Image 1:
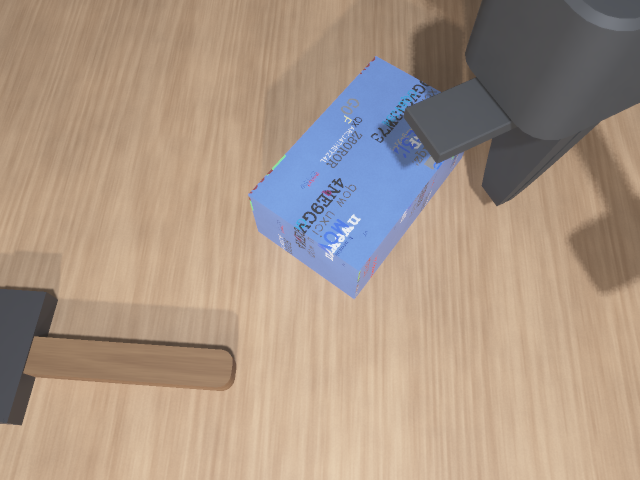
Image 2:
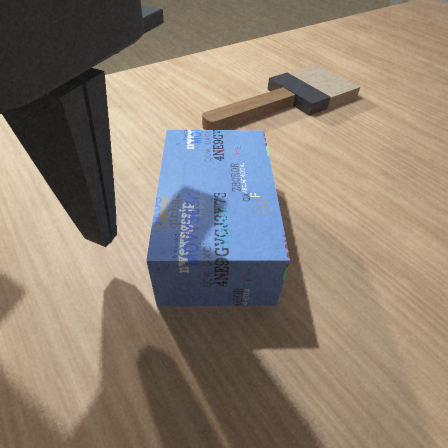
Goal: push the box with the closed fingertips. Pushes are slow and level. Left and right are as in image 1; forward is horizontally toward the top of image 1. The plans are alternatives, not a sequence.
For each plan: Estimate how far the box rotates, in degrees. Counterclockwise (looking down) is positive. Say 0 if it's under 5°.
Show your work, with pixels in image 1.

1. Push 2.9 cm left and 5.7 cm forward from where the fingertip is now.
Center of mass: [365, 174]
Path: [496, 193] to [430, 105]
Looking along the push, its line passes 5.3 cm right of the center of mass.
Pushing on the right turns it counterclockwise.
Answer: 28

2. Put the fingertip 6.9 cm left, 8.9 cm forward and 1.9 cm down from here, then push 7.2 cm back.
Center of mass: [365, 174]
Path: [356, 84] to [360, 184]
Looking along the push, its line passes 0.2 cm right of the center of mass.
The fingertip meets that side 53° from head-on, so it slides along it, and the force ends up left of the center of mass.
That turns it clockwise.
Answer: -26

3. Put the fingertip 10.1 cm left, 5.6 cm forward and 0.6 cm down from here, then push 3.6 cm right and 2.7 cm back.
Center of mass: [365, 174]
Path: [304, 115] to [368, 154]
Looking along the push, its line passes 1.2 cm left of the center of mass.
Pushing on the left turns it clockwise.
Answer: -22

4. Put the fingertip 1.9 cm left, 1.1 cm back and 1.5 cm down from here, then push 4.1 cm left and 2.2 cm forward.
Center of mass: [365, 174]
Path: [455, 225] to [377, 189]
The line of the push goes through the center of mass.
That leaves almost no lever to turn it.
Answer: 0

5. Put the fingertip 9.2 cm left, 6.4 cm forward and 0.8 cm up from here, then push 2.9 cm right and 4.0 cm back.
Center of mass: [365, 174]
Path: [320, 87] to [374, 147]
Looking along the push, its line passes 0.9 cm left of the center of mass.
Pushing on the left turns it clockwise.
Answer: -19
